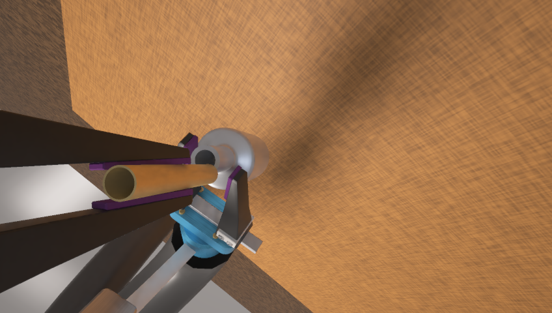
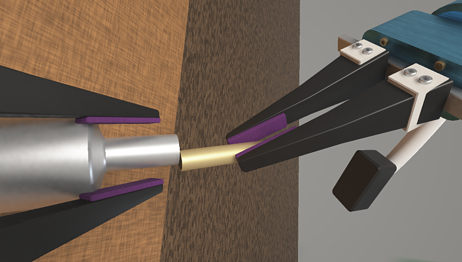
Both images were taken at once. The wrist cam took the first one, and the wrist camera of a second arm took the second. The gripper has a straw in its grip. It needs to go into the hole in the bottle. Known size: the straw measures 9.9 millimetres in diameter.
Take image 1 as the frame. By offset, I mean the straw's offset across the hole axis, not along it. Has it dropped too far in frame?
Yes
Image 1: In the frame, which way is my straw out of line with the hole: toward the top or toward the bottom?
bottom
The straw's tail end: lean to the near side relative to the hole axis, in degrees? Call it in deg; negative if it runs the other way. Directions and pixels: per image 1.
-1.1
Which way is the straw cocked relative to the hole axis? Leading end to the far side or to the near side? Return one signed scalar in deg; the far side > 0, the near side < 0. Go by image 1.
-1.1
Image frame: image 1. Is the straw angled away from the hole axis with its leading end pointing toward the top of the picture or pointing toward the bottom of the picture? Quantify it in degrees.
down, 2.4°
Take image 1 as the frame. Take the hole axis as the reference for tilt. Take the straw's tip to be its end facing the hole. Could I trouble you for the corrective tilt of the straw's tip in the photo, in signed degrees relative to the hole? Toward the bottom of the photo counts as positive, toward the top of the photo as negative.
-2.4°
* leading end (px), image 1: [208, 174]
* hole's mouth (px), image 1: [205, 160]
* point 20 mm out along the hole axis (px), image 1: [189, 161]
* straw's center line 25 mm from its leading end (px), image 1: [187, 176]
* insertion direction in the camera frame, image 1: [0.10, -0.02, 0.99]
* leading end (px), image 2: [179, 160]
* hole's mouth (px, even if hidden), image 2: [176, 149]
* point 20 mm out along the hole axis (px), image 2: [214, 146]
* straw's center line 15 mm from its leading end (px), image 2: [209, 156]
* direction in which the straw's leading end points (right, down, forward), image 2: [-0.91, 0.09, -0.41]
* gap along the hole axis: 0.4 mm
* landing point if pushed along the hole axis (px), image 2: [178, 161]
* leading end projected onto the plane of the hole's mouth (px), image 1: [208, 174]
